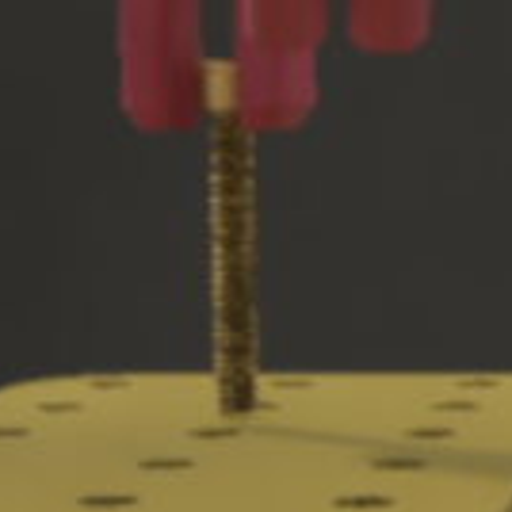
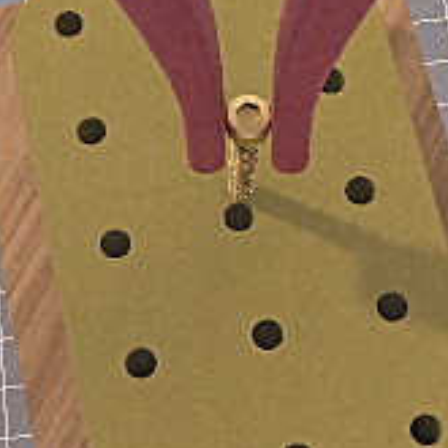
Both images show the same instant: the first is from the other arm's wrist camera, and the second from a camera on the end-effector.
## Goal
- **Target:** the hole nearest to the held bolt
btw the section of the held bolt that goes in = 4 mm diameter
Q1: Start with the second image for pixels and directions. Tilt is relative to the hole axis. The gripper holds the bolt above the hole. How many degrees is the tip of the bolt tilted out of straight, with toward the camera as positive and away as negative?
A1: -5°
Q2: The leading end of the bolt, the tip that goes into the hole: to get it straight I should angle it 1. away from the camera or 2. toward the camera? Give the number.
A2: 2
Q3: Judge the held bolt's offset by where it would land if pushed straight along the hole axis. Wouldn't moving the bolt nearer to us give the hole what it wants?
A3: Yes
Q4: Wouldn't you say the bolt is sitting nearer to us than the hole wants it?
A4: No
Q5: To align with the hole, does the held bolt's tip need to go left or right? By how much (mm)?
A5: 0 mm
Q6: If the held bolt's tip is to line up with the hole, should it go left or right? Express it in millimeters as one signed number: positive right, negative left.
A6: 0
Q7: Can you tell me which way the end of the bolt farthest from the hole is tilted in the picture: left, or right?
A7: Right
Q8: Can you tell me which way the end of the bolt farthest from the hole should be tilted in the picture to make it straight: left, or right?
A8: Left
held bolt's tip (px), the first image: (237, 414)
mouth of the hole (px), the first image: (214, 433)
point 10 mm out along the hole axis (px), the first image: (211, 321)
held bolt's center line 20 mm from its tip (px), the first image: (232, 195)
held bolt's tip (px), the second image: (240, 187)
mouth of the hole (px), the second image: (238, 217)
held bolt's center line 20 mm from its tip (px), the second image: (245, 144)
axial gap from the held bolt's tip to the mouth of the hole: 1 mm
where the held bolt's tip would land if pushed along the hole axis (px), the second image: (240, 190)
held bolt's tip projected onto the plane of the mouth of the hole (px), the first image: (237, 427)
